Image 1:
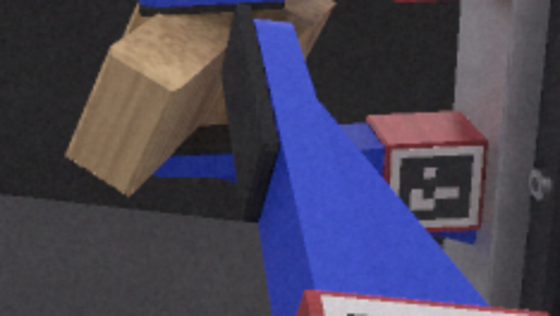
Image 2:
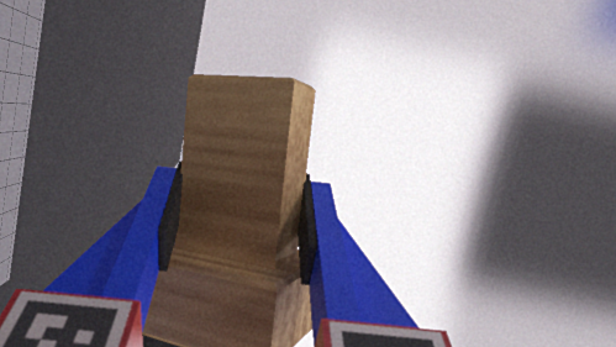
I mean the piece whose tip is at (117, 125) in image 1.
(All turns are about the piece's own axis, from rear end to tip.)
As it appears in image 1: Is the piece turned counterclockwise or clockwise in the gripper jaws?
clockwise
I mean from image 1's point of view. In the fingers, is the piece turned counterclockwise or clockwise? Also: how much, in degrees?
clockwise, 25°
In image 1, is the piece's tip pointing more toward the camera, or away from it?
toward
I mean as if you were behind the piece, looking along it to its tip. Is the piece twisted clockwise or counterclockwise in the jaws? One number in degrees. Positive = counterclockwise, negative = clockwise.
25
